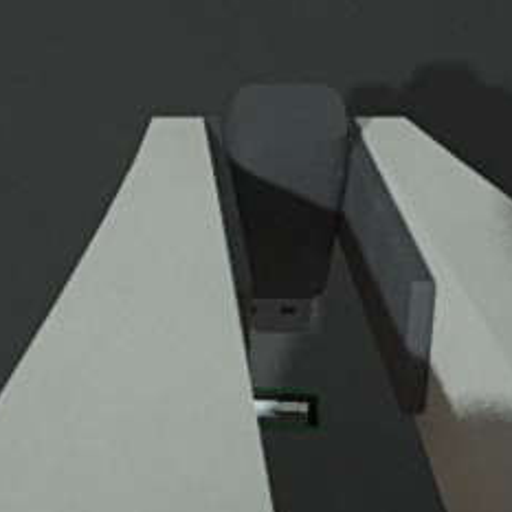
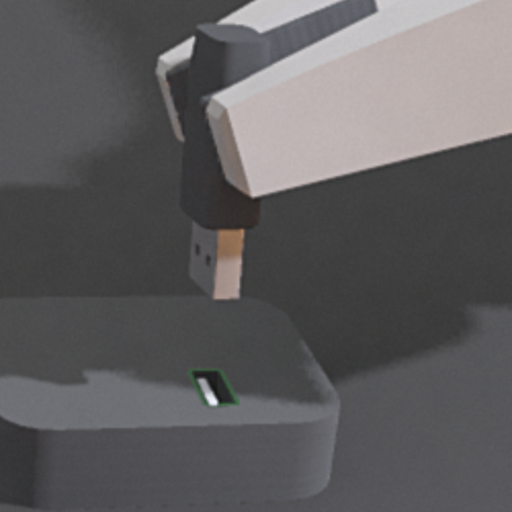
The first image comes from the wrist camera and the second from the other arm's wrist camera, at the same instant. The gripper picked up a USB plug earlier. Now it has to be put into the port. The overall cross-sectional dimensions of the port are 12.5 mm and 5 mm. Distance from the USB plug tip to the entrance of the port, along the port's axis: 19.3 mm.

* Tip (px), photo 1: [263, 319]
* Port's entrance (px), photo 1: [276, 408]
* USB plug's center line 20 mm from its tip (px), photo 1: [275, 229]
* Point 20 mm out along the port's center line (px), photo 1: [277, 332]
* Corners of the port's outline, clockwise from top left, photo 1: [235, 390], [317, 395], [318, 427], [234, 422]
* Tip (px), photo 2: [213, 287]
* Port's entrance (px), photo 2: [213, 387]
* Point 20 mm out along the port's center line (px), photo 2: [224, 278]
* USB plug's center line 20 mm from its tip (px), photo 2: [222, 168]
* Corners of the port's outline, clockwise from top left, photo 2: [190, 371], [218, 370], [236, 403], [207, 404]
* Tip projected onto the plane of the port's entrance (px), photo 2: [202, 392]
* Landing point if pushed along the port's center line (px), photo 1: [263, 393]
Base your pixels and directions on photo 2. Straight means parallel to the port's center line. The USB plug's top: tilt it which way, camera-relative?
Toward the camera.
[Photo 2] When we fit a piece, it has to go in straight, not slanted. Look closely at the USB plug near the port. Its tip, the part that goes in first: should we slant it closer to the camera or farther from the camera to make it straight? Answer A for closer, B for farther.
B
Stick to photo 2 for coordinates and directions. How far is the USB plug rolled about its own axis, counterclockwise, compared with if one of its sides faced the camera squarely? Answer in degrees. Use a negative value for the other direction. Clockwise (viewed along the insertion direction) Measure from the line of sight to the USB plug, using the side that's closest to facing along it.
+21
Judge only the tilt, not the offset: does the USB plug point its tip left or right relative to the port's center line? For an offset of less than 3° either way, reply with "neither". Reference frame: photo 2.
neither
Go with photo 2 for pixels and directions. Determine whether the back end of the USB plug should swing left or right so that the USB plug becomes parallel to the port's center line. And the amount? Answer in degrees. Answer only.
1° right
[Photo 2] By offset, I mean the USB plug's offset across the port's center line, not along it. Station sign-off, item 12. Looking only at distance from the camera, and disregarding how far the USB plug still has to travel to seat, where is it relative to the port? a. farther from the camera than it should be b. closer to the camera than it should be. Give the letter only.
b
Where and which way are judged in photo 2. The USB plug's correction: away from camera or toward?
Away from the camera.
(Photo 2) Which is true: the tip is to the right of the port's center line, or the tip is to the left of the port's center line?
Left
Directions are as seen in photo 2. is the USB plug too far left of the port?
yes
